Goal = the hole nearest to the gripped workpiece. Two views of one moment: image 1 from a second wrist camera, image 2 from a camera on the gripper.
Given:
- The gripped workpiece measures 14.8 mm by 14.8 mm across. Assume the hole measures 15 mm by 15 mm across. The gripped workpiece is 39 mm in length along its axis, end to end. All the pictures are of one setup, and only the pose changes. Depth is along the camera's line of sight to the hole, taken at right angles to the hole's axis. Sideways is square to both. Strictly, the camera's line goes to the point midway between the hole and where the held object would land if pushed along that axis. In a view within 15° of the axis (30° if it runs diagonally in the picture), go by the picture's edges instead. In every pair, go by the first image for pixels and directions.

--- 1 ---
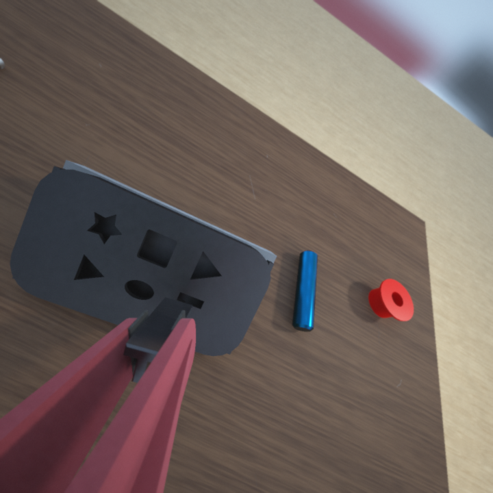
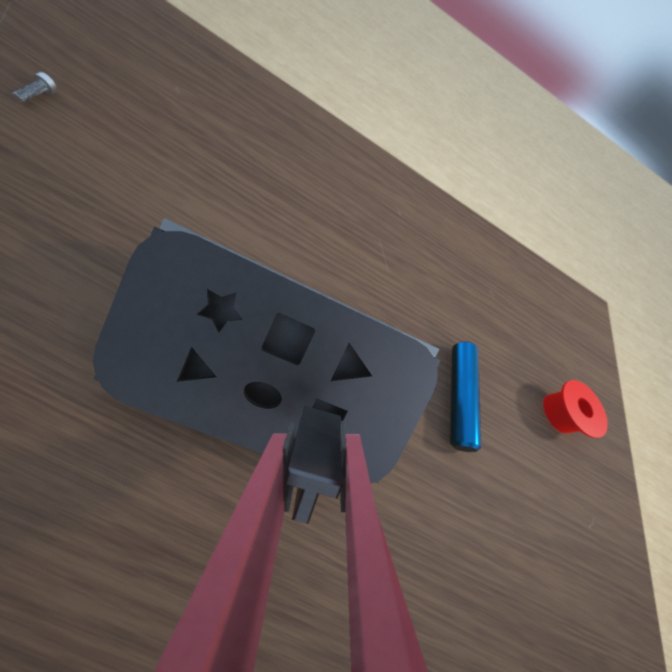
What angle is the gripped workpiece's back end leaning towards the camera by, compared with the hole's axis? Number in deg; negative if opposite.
-5
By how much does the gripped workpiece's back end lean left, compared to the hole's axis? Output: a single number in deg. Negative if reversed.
+6
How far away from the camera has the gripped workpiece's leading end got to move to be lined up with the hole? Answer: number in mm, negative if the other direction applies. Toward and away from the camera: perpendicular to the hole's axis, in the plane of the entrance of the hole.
+0.8
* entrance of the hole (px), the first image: (187, 308)

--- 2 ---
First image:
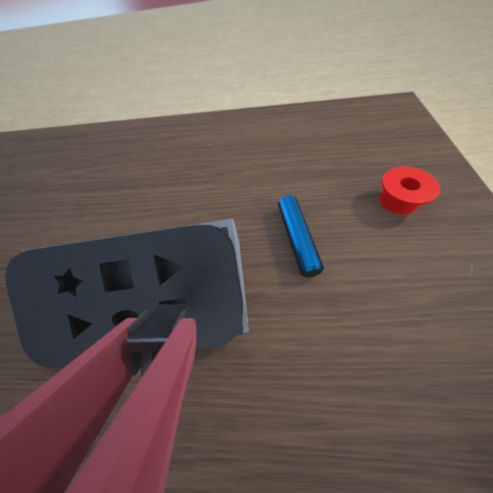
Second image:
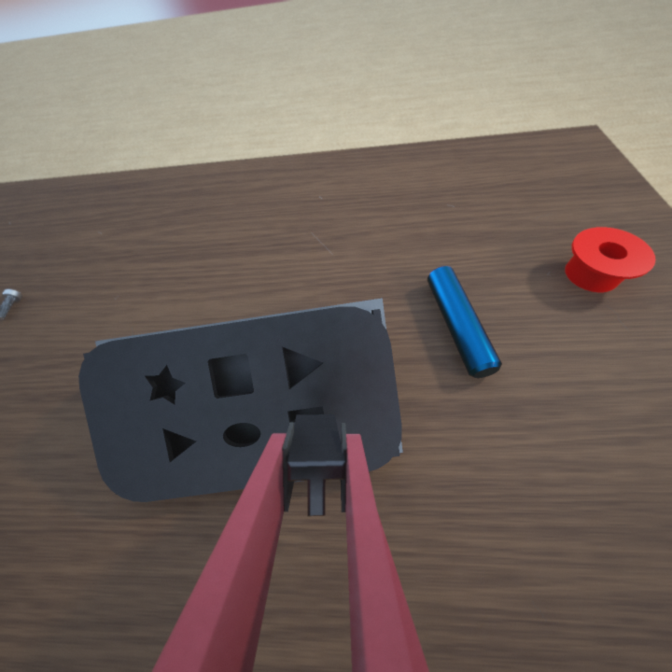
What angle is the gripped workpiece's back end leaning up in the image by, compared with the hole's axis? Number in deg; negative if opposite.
+2
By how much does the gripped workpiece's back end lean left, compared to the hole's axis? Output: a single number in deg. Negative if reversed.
-5
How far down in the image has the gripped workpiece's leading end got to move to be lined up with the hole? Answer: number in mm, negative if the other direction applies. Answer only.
+1.0
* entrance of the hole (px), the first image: (173, 312)

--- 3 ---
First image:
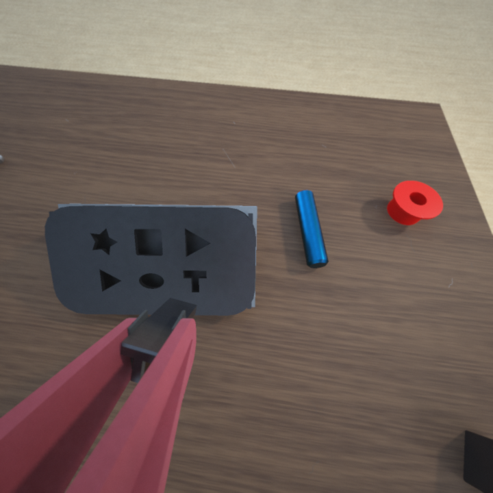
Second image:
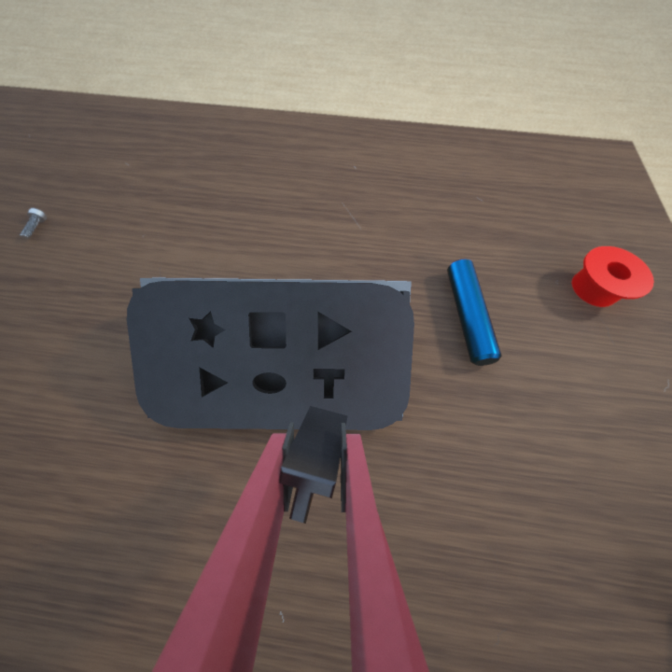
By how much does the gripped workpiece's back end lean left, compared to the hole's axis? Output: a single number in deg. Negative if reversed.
+6
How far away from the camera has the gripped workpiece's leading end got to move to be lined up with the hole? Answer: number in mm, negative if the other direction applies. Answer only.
-6.4
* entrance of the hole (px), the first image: (195, 281)

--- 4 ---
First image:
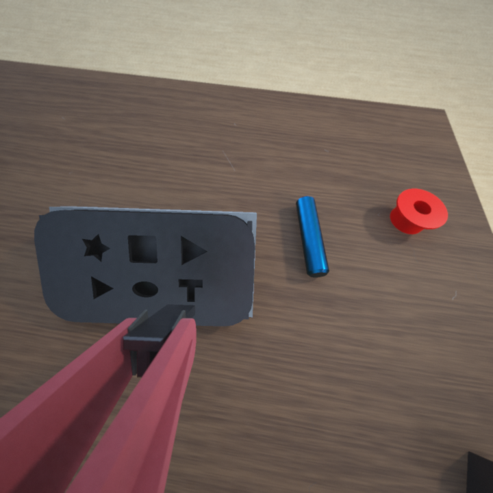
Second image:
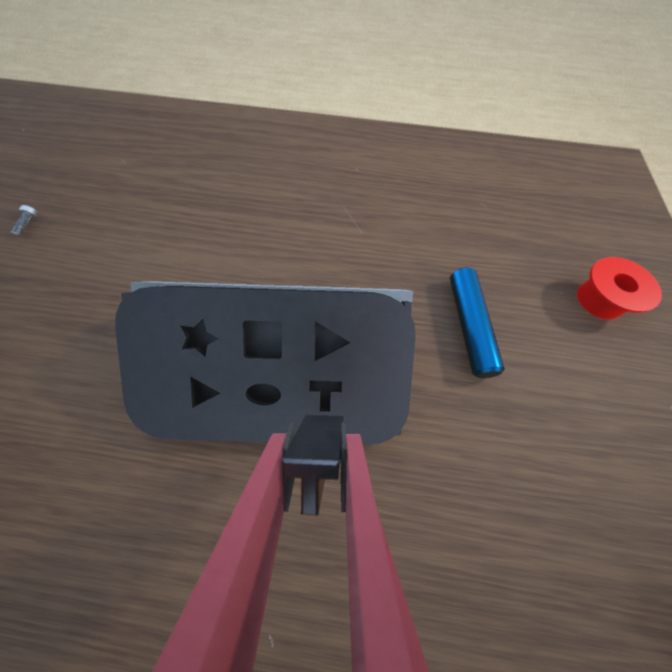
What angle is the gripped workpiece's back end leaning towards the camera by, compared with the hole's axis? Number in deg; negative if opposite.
+6
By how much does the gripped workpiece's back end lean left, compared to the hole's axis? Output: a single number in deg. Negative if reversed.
+8
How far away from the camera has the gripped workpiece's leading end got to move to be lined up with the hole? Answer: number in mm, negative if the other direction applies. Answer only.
-5.0
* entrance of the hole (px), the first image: (190, 290)

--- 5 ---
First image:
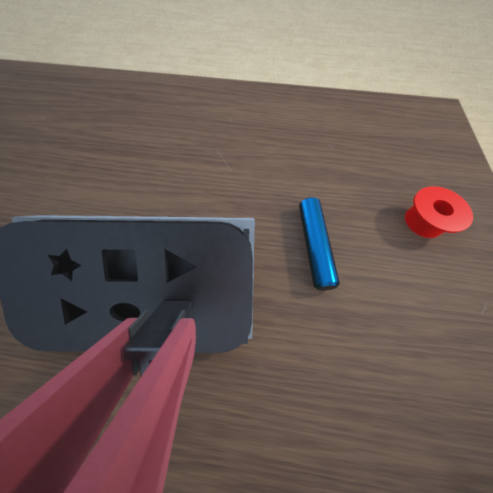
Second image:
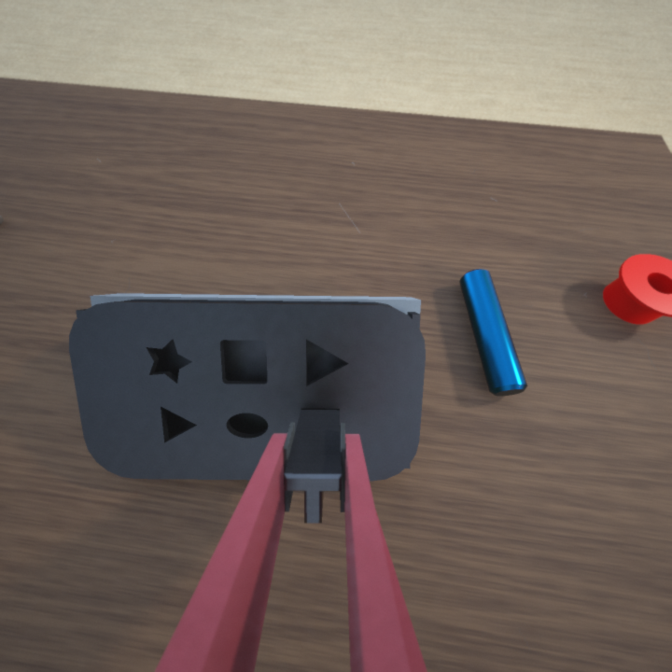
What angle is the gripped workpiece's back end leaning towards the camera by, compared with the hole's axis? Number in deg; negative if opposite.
0
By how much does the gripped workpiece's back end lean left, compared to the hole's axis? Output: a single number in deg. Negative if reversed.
0
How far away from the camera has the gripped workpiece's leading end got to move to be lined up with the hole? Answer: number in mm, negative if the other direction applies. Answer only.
0.0
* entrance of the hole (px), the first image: (178, 312)
